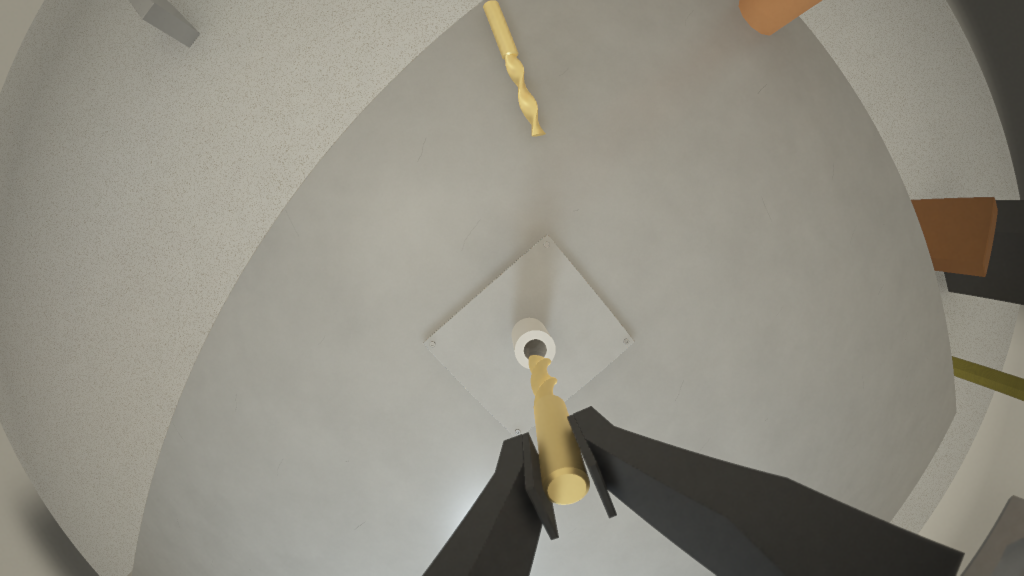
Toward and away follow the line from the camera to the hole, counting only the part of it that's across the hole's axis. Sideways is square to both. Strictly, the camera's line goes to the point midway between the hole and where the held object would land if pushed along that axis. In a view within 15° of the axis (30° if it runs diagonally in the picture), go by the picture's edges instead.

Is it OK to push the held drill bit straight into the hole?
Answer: No. Swing the held drill bit's back end 3° to the right and 2° further from the camera, pivoting on its leading end. Then guide it straight in.
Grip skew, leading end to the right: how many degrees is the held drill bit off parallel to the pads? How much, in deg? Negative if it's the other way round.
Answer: 3
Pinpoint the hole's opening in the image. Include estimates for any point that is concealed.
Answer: x=535, y=350
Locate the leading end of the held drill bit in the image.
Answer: x=539, y=360
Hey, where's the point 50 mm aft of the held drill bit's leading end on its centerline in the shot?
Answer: x=546, y=392
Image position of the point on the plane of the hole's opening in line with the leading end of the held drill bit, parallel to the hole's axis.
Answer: x=535, y=350
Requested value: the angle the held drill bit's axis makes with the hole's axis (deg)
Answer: 4°
